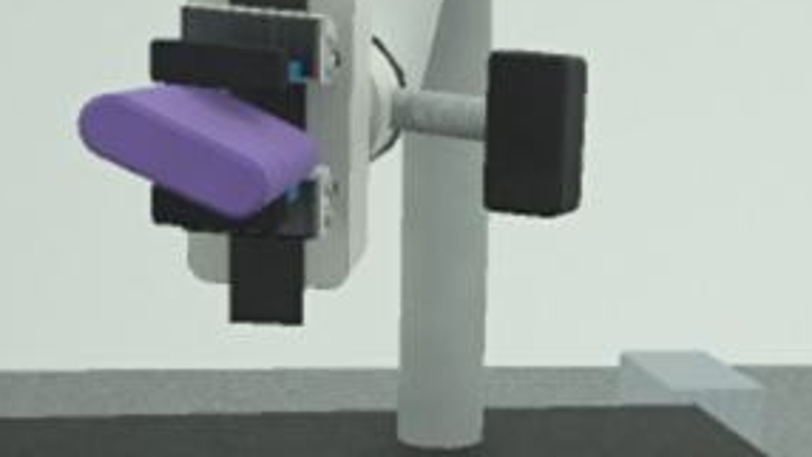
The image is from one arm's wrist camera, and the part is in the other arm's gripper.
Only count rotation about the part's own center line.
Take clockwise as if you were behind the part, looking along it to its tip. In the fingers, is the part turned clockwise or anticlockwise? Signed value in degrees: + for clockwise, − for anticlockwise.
-24

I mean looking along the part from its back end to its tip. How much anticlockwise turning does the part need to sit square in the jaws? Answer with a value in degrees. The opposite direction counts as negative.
-24

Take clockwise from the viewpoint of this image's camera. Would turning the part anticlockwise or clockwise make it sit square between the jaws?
Anticlockwise

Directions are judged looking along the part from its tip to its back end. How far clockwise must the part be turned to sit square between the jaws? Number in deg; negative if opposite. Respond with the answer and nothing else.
-24
